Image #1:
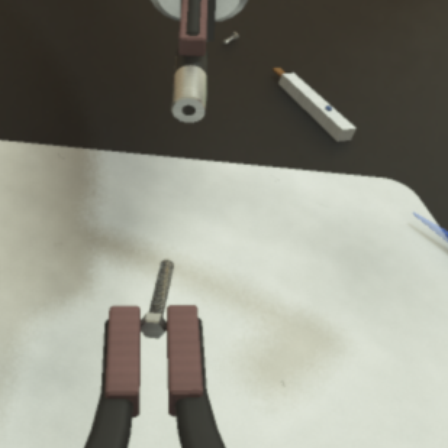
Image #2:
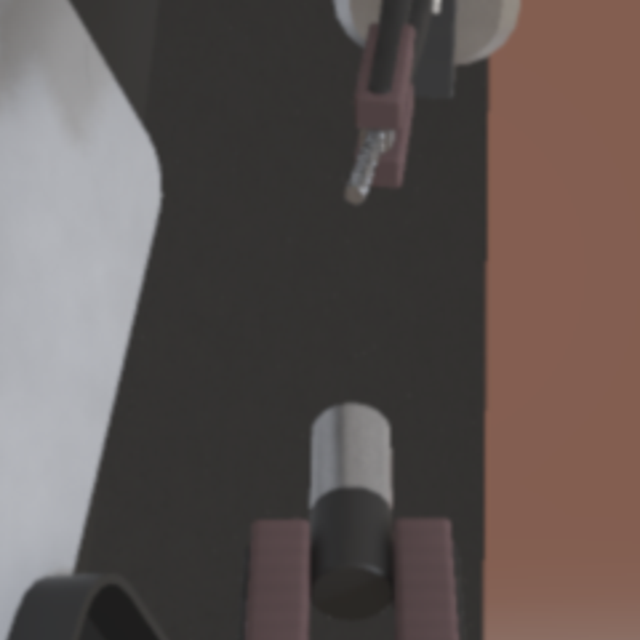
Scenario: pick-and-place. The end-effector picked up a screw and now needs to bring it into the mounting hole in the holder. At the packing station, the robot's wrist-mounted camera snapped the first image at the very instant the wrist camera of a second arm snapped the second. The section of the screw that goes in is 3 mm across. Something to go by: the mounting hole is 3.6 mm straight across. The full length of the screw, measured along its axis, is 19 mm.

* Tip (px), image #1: (167,264)
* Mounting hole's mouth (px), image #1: (188,110)
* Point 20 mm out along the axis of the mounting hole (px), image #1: (185,165)
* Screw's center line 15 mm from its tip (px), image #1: (155,314)
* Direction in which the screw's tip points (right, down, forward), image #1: [0.13, -0.53, 0.84]
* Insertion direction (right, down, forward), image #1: [0.04, -0.68, 0.73]
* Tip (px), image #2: (354,194)
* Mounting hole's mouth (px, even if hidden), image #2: (351,430)
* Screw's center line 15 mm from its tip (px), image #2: (372,146)
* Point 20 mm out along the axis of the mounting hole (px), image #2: (350,318)
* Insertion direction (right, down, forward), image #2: [0.03, 0.61, -0.79]
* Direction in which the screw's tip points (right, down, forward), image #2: [-0.15, 0.52, -0.84]
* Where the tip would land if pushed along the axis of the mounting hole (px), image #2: (356,446)
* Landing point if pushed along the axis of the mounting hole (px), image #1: (178,108)

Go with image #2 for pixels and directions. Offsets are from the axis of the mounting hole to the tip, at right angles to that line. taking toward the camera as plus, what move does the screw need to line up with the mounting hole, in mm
+2.6 mm

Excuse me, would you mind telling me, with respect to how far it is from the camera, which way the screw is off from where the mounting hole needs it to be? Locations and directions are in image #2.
Too far from the camera

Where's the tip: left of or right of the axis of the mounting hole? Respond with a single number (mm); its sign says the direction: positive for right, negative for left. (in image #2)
0.6

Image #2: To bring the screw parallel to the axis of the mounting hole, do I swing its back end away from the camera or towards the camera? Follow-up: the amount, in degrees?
Towards, 6 degrees

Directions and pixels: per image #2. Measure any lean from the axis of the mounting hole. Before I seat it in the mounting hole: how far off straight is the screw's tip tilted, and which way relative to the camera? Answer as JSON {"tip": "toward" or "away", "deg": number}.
{"tip": "toward", "deg": 6}

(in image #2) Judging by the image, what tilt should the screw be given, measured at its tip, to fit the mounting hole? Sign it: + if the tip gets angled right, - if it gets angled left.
11°

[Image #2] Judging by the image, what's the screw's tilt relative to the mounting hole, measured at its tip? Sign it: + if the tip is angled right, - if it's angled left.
-11°

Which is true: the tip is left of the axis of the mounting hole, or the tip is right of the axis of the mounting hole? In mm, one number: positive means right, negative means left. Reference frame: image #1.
-2.6

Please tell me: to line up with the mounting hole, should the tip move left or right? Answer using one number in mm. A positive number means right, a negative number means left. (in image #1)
2.6

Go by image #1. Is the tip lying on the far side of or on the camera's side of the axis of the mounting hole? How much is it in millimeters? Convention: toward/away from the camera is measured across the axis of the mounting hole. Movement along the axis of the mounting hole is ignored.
Camera's side, 0.5 mm

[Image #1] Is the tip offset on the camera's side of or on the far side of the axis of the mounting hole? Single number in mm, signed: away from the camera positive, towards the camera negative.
-0.5

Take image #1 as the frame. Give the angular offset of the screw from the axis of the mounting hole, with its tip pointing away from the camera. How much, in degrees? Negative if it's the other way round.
10
